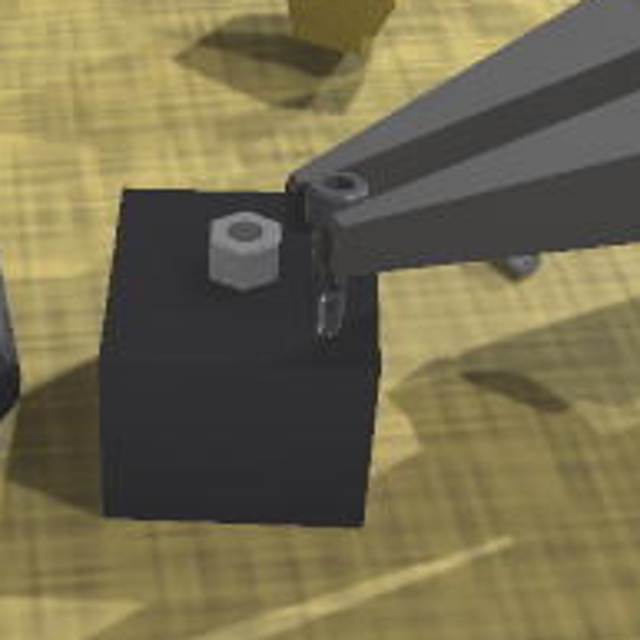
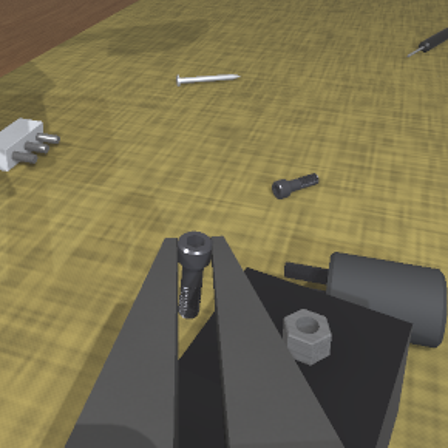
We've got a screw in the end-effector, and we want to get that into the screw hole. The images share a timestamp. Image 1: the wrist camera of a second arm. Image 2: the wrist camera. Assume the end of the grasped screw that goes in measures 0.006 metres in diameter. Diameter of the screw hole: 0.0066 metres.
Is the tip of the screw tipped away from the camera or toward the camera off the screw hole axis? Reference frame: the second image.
Away

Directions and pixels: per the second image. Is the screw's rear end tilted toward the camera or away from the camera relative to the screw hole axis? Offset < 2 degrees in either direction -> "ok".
Toward

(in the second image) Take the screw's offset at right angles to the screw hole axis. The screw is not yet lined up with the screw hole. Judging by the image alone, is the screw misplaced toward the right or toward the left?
Toward the left

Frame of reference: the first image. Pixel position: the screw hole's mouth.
[245, 231]

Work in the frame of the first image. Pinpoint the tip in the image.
[322, 327]

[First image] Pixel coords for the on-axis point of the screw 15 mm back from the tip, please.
[332, 242]

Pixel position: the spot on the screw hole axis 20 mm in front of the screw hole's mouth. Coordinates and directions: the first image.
[249, 126]

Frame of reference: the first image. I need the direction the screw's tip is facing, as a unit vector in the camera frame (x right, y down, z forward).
[-0.01, 0.74, 0.67]

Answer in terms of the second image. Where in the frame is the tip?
[188, 311]

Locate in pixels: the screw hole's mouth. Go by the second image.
[307, 325]

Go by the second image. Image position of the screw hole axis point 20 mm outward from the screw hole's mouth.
[312, 265]

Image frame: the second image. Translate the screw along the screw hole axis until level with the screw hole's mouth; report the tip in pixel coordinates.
[188, 317]

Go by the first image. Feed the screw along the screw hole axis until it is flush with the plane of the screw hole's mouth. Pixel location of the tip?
[321, 338]
